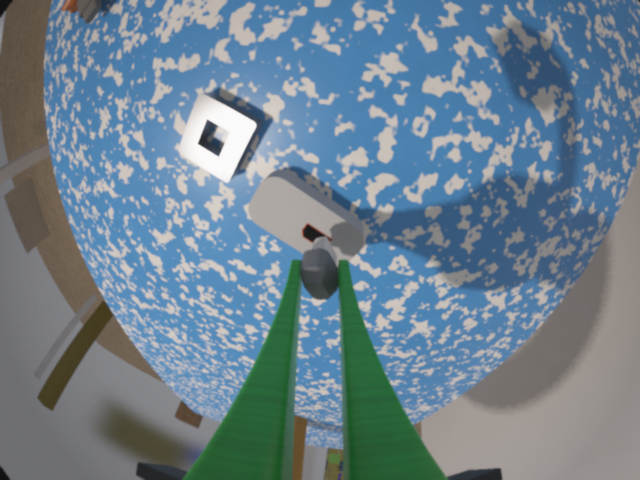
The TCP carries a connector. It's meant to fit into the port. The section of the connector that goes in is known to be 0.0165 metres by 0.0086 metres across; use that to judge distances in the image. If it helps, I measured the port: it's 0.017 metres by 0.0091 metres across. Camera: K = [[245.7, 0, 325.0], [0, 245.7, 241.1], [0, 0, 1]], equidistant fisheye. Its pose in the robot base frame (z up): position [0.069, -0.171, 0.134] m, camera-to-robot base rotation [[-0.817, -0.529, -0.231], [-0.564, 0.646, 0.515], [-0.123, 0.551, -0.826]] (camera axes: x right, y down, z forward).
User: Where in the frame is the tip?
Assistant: x=324, y=247
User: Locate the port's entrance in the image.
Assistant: x=315, y=236
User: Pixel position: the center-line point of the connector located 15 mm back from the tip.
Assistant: x=320, y=269
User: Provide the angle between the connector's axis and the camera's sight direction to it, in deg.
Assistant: 49
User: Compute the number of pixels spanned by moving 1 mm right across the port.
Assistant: 1.7
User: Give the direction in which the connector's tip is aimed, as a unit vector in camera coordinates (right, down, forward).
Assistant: [0.13, -0.73, 0.67]
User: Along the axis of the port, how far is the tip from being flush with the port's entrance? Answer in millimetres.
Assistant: 11.3 mm
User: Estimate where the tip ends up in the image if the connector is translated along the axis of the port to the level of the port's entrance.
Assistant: x=327, y=236
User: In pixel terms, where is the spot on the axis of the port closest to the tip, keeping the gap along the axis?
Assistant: x=312, y=247
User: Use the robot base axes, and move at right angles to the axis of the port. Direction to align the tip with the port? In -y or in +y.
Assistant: +y
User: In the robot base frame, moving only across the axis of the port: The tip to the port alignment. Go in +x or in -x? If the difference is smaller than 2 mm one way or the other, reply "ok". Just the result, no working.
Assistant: +x
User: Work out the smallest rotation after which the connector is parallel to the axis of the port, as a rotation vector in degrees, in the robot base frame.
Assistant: [11, 7, 0]
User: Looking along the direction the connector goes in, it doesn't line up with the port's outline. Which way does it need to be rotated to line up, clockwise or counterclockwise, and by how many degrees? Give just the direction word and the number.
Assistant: counterclockwise 35
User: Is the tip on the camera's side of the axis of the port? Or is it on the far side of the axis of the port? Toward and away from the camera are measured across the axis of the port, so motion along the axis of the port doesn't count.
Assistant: Camera's side
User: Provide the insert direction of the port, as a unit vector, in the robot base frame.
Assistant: [0.00, 0.00, -1.00]
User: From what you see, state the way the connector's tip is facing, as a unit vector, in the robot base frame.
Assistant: [0.13, -0.20, -0.97]
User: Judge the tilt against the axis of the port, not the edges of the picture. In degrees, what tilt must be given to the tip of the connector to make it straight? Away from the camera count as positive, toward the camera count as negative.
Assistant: +13°
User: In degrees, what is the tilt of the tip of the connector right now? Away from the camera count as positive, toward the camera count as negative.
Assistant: -13°
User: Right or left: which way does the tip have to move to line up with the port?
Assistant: Left
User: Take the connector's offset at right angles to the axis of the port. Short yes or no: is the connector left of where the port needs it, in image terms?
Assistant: No
